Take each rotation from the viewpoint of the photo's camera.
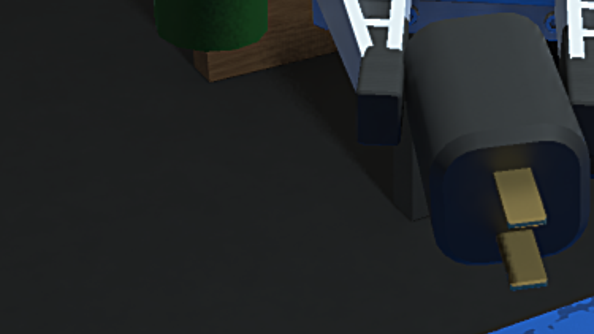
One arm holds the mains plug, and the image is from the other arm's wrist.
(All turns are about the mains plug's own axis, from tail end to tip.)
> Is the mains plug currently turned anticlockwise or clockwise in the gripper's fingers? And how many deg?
anticlockwise, 6°
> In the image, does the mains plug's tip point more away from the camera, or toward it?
toward
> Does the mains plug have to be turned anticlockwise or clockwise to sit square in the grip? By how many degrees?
clockwise, 6°
